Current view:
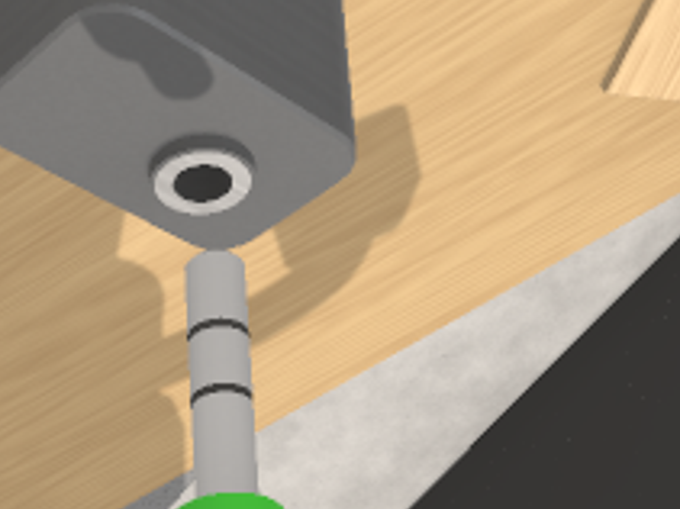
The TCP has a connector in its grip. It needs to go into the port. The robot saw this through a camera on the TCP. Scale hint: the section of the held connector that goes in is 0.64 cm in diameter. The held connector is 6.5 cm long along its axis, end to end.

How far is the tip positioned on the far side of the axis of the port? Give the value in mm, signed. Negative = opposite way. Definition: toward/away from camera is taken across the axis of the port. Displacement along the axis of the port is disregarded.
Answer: -9.2
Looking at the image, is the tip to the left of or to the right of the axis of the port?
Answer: Right
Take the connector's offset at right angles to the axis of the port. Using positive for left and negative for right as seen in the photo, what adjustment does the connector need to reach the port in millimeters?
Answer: +0.8 mm
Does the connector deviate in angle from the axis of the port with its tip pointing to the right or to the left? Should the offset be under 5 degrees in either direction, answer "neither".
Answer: neither
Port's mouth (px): (202, 183)
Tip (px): (214, 261)
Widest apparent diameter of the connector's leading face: 42 px
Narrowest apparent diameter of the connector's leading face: 25 px
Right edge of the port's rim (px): (232, 181)
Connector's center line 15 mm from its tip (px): (221, 386)
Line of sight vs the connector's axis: 55 degrees
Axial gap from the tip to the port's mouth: 16.8 mm
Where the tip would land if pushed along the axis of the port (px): (206, 129)
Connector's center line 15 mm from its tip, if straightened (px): (221, 385)
